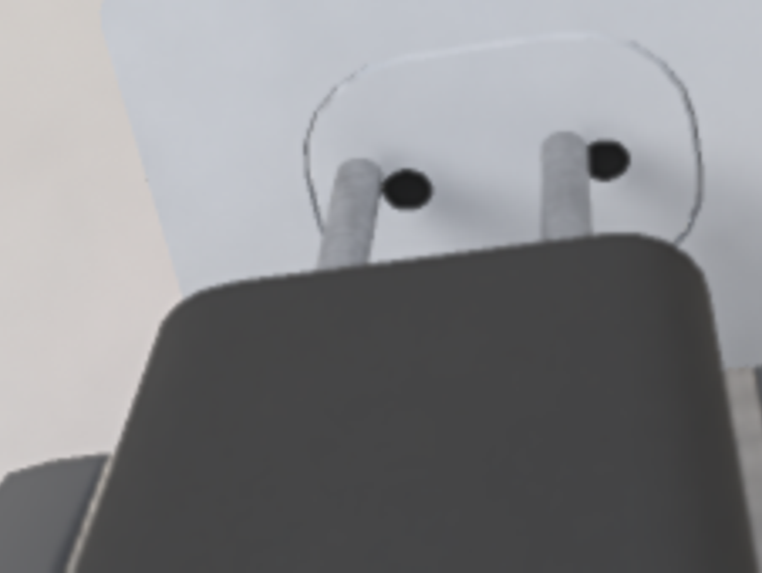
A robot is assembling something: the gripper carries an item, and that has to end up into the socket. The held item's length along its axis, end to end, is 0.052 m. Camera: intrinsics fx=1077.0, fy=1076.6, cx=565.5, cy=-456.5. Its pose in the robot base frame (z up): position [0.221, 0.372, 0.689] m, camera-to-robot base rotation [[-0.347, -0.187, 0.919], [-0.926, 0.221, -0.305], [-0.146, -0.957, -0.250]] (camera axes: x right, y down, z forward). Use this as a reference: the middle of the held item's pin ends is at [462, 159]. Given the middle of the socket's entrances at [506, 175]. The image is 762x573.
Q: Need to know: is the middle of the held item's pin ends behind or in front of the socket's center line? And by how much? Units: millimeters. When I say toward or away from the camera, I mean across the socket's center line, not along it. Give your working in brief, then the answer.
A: Leading end at [462, 159], socket at [506, 175]
Gap along the axis ≈ 1.7 mm
Pushed straight in, it lands at [463, 145]
Its miss has a component of 29.5 px toward the viewer
Scale that way ≈ 8.75 px/mm
Offset = 29.5 / 8.75 = 3.4 mm
So: 3.4 mm in front
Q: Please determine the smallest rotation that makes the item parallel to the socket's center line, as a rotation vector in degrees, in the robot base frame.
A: [0, 0, 0]
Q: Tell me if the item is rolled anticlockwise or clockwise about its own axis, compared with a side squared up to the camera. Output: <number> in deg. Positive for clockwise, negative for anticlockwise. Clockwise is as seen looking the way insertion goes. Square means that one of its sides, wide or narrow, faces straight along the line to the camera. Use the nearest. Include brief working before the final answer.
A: Across its leading end, its midline runs from [337, 175] to [586, 143]
Square to the camera, that would run from [336, 153] to [586, 166]
So it's rolled about 12° anticlockwise
So: -12
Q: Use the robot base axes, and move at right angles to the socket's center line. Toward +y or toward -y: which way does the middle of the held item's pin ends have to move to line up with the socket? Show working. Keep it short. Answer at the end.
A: Move to the right ≈ 4.2 mm, along [-0.31, -0.93, -0.20]
Move away from the viewer ≈ 3.4 mm, along [0.06, 0.19, -0.98]
y: 4.2 × -0.93 + 3.4 × 0.19 = -3.3 mm
So: -y
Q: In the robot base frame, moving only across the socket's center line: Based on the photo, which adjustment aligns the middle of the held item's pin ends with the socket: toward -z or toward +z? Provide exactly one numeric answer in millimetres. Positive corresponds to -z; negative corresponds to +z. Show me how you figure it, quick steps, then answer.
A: Move to the right ≈ 4.2 mm, along [-0.31, -0.93, -0.20]
Move away from the viewer ≈ 3.4 mm, along [0.06, 0.19, -0.98]
z: 4.2 × -0.2 + 3.4 × -0.98 = -4.2 mm
So: 4.2
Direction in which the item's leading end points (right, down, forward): [-0.03, -0.24, 0.97]
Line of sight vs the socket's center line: 45°
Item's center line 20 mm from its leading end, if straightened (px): [446, 374]
